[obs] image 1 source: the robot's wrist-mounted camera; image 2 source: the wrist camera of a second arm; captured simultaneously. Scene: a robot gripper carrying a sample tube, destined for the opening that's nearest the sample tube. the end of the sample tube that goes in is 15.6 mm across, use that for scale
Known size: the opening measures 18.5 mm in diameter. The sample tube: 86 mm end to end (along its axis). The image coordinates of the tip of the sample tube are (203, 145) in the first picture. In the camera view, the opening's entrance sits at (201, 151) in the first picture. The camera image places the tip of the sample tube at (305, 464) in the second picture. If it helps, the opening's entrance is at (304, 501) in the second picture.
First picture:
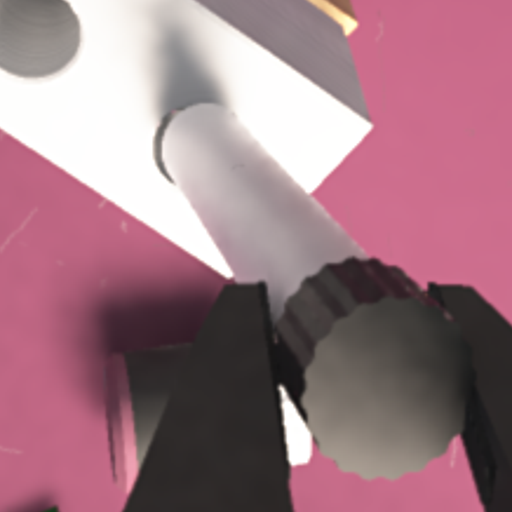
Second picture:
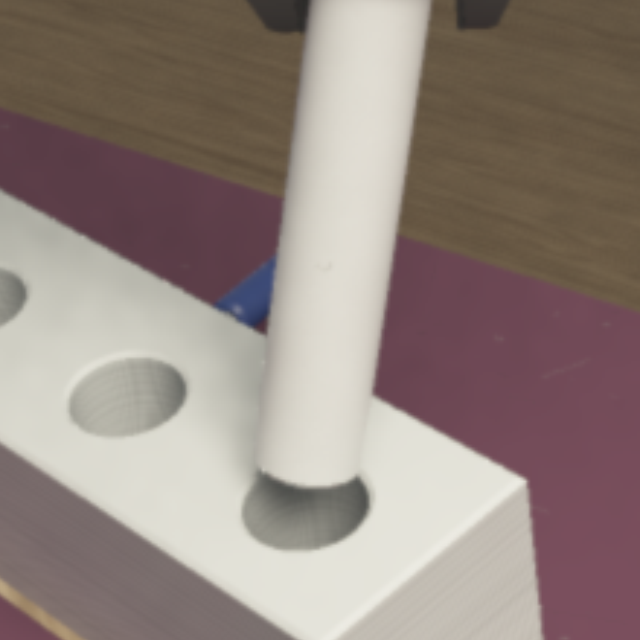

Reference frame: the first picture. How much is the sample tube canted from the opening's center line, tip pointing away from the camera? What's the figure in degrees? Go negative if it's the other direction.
16

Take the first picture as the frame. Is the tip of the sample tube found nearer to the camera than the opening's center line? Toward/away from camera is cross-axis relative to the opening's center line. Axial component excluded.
Yes

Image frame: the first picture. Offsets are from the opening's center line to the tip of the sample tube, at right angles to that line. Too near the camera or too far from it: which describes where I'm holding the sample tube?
Too near the camera.

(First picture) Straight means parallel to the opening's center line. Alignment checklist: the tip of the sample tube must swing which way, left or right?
right

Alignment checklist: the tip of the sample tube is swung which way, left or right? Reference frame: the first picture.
left
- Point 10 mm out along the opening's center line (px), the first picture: (202, 185)
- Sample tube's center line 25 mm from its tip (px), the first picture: (239, 192)
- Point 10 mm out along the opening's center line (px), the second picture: (295, 450)
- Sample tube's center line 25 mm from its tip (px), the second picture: (327, 307)
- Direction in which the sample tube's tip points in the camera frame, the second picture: [-0.07, 0.89, 0.46]
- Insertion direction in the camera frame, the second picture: [0.19, 0.75, 0.64]
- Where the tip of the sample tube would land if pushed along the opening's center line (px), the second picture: (309, 482)
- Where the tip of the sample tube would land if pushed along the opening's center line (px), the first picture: (202, 133)
